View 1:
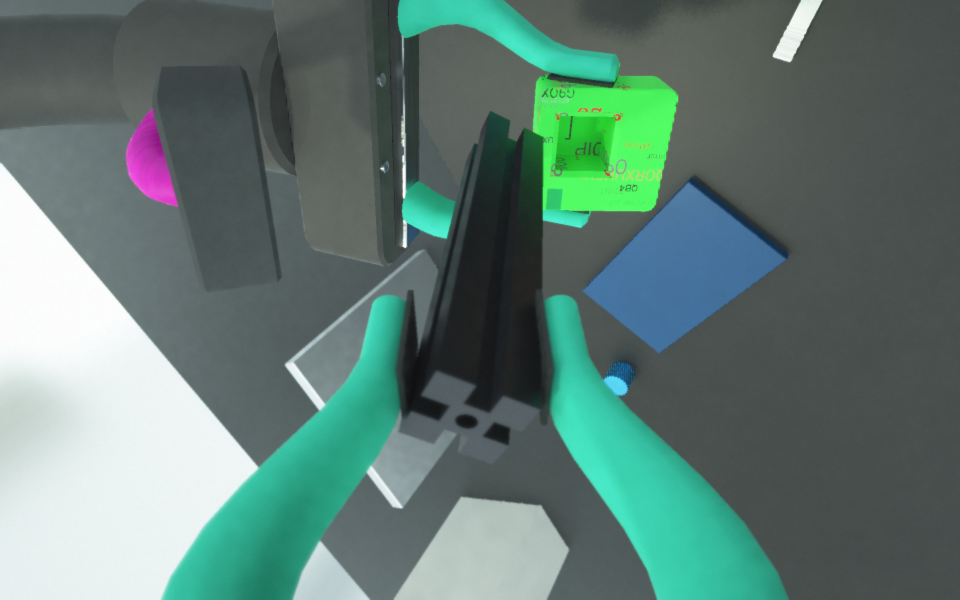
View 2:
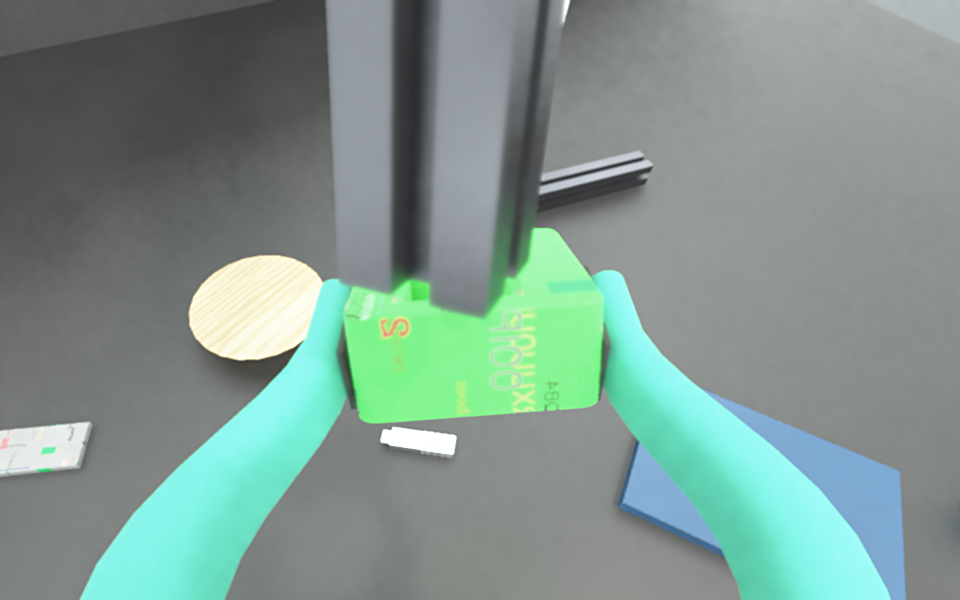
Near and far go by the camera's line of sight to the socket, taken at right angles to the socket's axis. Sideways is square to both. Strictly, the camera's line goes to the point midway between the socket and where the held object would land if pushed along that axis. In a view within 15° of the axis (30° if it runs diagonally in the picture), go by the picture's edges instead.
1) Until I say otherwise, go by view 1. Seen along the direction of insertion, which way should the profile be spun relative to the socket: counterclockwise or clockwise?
It should be spun counterclockwise.
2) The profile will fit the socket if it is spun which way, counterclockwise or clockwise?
counterclockwise
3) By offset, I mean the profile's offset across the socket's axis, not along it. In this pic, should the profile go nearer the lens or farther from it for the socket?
Farther
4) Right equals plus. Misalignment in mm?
-27 mm
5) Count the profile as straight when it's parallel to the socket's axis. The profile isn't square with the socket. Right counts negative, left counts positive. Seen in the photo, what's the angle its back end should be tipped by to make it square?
-7.2°
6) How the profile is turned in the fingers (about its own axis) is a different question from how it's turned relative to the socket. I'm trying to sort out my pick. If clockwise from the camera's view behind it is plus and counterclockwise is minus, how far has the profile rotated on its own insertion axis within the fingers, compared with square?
24.4°
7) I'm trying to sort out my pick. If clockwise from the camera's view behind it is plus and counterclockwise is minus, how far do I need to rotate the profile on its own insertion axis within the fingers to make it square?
-24.4°
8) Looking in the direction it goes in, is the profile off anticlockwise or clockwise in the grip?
clockwise
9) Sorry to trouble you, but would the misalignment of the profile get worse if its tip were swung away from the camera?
No
